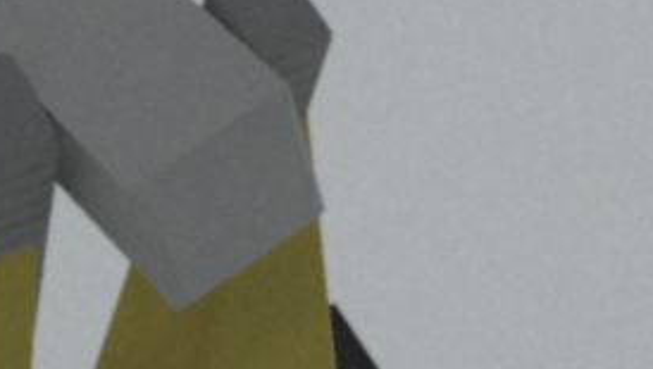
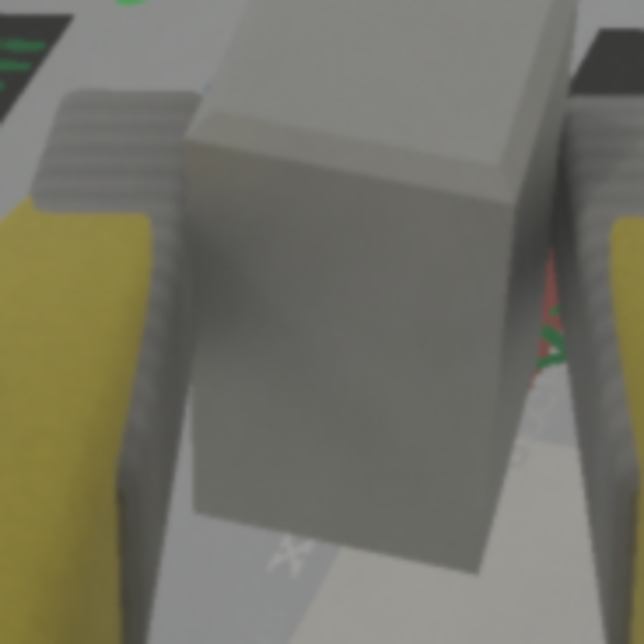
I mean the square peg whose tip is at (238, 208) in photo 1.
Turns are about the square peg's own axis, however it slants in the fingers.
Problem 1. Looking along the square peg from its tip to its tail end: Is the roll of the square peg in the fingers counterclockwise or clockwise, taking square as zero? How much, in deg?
14 degrees counterclockwise
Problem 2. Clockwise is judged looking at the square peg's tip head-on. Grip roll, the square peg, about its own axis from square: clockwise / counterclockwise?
counterclockwise
